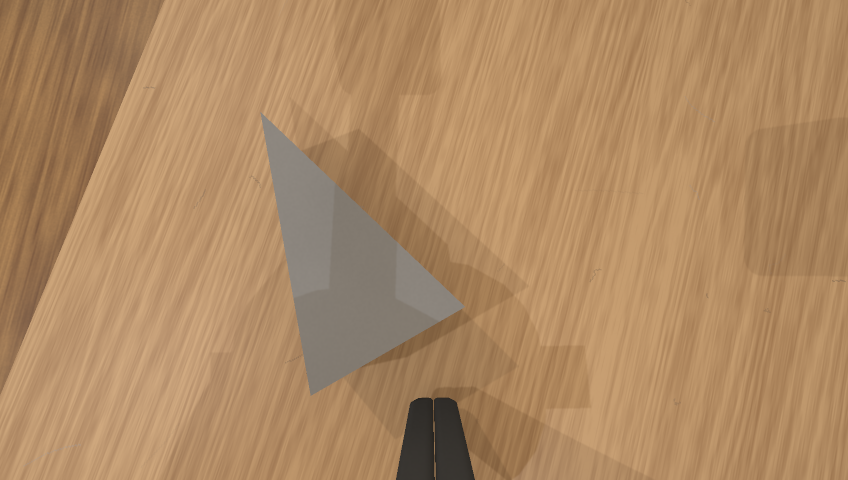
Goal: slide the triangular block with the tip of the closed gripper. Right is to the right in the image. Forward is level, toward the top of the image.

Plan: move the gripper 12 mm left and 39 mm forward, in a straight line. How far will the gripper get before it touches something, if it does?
About 17 mm

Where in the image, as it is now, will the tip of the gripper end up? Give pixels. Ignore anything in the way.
(389, 267)

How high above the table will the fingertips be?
6 mm
